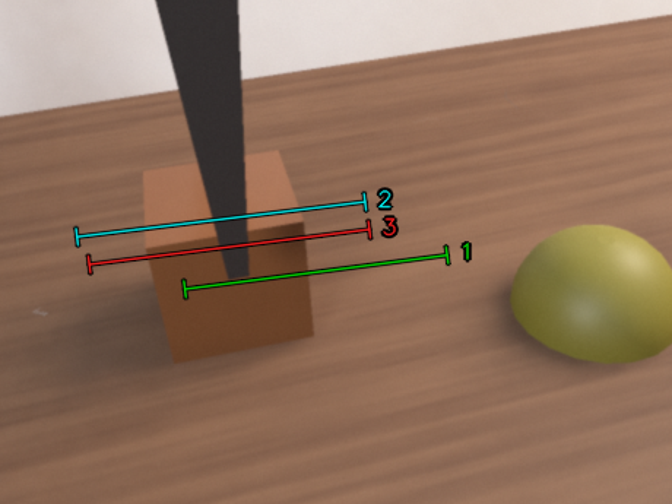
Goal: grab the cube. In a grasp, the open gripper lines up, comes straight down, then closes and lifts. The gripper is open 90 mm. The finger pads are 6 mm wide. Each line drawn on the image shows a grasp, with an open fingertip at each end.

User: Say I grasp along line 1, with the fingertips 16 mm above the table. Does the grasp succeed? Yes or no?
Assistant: No
